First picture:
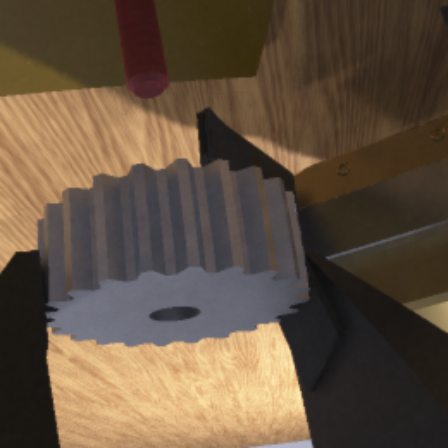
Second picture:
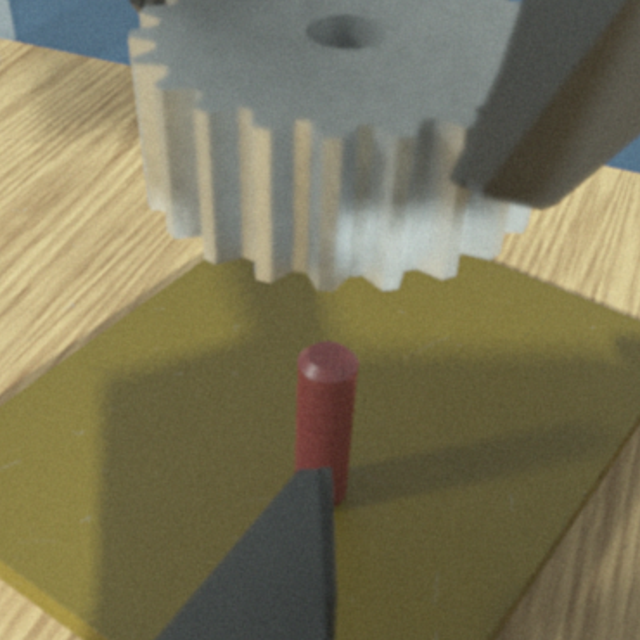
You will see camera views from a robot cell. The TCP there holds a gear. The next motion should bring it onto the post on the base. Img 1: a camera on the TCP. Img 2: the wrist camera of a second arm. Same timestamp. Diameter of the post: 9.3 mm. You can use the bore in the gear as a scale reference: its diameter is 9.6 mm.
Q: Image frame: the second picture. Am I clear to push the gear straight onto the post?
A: Yes. It's lined up and straight, so push it straight on.
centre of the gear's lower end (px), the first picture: (166, 222)
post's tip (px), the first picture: (148, 90)
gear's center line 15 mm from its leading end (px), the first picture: (173, 298)
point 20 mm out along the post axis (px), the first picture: (160, 173)
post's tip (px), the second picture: (328, 355)
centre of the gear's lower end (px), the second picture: (340, 173)
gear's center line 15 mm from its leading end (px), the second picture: (346, 57)
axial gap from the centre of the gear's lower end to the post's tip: 30.7 mm
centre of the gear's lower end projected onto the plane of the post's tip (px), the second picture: (328, 354)
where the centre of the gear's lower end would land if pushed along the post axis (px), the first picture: (148, 89)

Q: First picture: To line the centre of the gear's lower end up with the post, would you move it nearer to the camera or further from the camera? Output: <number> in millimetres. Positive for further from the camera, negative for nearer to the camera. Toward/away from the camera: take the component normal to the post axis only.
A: +0.1
